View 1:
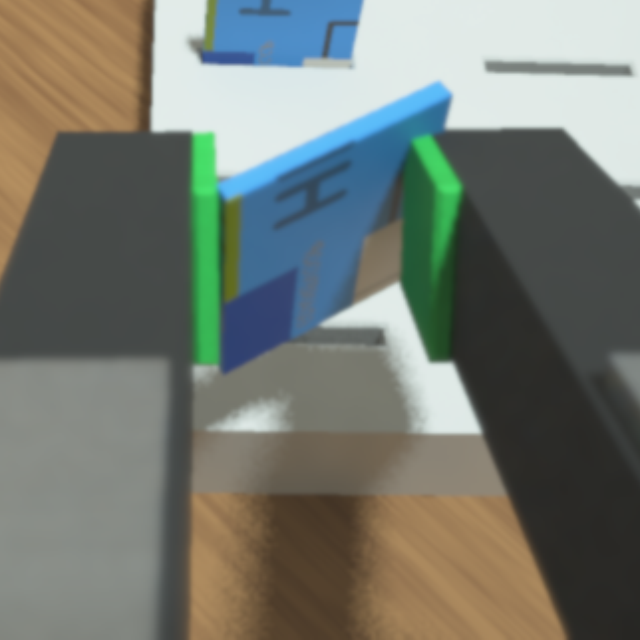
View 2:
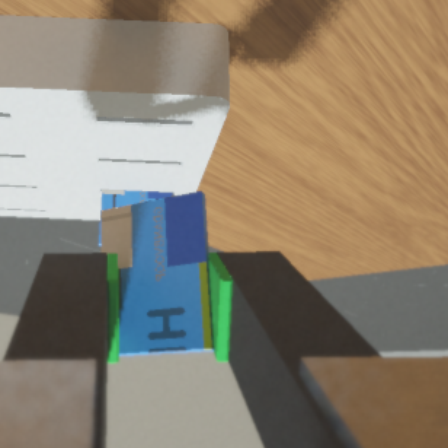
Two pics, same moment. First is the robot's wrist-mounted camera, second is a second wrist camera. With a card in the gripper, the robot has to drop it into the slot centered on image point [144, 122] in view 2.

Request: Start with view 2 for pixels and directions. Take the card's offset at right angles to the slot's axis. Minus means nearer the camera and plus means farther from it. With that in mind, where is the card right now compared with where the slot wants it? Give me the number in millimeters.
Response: -12.6 mm

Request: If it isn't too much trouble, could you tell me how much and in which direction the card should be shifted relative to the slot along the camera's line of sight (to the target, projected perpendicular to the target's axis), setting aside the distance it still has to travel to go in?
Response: 12.6 mm away from the camera

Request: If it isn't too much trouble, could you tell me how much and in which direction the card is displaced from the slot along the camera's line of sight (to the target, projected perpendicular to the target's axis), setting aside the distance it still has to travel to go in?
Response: 12.6 mm toward the camera

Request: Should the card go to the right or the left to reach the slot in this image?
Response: The left

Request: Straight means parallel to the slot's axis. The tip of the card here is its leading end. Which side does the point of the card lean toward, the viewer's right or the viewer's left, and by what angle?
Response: The viewer's left, 3°

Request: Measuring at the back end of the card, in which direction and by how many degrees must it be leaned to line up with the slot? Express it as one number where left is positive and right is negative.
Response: +3°

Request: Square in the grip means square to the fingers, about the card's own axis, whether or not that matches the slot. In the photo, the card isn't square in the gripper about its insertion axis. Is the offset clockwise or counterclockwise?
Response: Counterclockwise

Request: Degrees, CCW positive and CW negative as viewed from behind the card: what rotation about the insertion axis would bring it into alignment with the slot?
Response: -29°

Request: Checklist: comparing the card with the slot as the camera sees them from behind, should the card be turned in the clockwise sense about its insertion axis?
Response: Yes

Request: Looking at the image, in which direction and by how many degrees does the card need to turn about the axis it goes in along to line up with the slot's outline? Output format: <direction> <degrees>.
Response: clockwise 29
